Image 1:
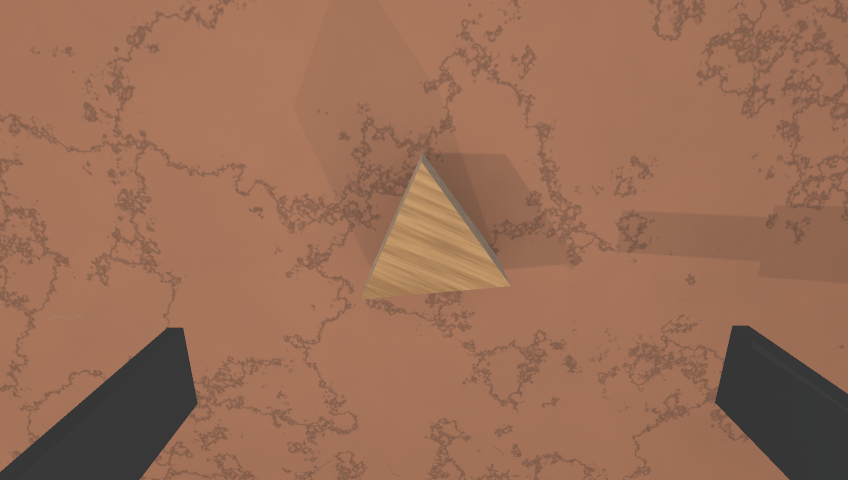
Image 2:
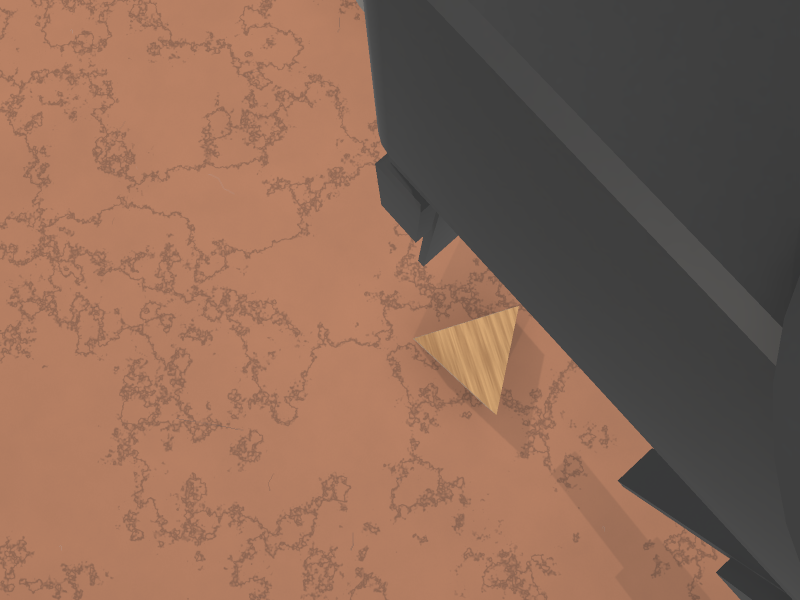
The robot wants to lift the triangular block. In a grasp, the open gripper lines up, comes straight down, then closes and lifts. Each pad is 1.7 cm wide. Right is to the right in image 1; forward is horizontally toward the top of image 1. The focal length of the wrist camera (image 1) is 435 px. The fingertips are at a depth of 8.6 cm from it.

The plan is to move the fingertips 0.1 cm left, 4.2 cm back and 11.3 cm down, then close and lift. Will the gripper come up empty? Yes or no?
Yes
